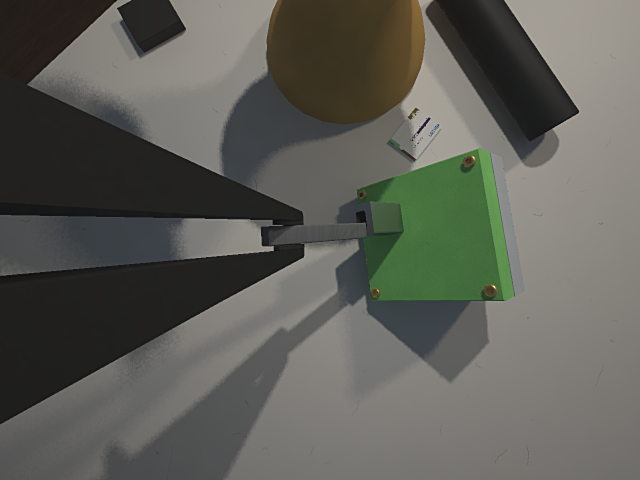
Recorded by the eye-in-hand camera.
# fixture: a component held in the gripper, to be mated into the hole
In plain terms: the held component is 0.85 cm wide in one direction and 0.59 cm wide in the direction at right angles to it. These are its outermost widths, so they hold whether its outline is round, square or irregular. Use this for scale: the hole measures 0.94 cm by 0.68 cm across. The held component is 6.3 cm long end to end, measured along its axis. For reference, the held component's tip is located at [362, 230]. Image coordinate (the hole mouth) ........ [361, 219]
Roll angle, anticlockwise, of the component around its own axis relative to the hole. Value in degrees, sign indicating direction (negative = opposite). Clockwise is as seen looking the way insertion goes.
-7

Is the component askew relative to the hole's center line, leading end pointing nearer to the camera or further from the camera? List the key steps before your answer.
Leading end at [362, 230]
50 mm back along its center line: [289, 235]
If it were straight, that would be at [292, 232]
The difference has a component of 2.7 px further from the camera
At about 1.39 px/mm, that's 2.7 / 1.39 = 1.9 mm
Its tail end leans asin(1.9 / 50) = 2° that way, so its leading end points nearer to the camera
Answer: Nearer

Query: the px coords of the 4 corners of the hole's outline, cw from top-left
[355, 212], [364, 210], [367, 226], [357, 228]

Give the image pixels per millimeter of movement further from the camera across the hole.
1.4

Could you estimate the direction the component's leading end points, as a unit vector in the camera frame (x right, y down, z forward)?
[0.75, -0.06, 0.66]

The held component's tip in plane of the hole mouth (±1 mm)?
Yes

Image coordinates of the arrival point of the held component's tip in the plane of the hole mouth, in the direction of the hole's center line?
[362, 230]
